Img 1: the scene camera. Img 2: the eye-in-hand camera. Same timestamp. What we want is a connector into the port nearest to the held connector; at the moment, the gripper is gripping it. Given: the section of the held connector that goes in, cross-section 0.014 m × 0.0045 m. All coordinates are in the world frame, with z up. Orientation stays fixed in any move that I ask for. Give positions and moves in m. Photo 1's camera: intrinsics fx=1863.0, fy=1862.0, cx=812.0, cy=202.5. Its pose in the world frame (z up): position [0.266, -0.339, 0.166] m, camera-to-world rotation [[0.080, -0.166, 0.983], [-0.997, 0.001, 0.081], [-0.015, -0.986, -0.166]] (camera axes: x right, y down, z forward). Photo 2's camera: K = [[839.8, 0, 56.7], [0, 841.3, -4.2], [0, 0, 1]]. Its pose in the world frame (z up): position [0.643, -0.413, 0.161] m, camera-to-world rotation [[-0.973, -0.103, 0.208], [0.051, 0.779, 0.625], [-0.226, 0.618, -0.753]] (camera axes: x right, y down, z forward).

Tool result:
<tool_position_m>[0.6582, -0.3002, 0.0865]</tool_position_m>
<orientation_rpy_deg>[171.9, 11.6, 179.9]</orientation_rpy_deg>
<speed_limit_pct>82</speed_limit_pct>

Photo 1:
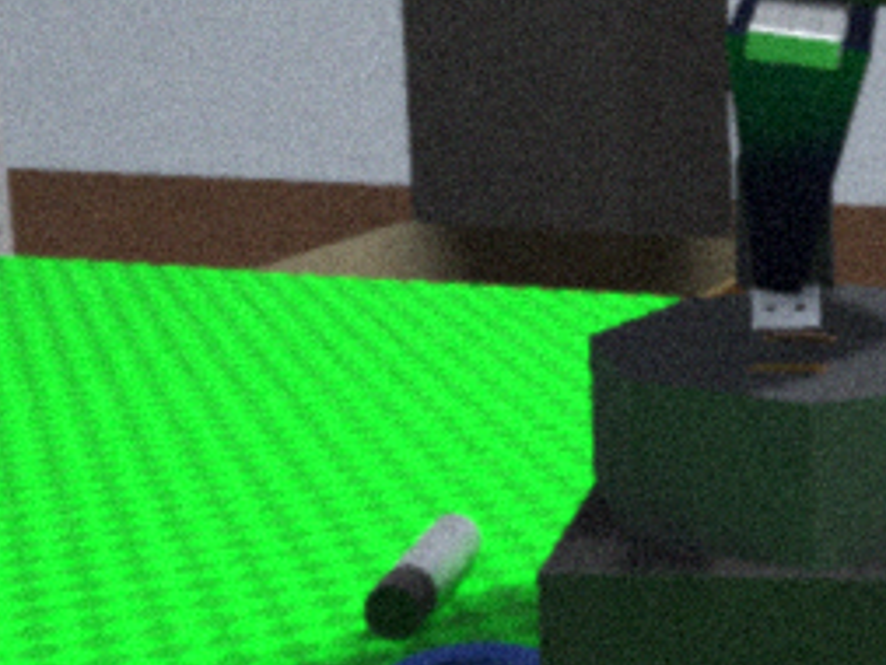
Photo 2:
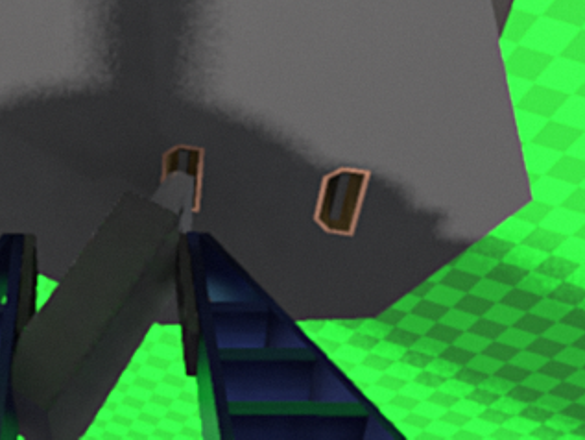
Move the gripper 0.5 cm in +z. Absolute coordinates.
[0.6582, -0.3002, 0.0915]
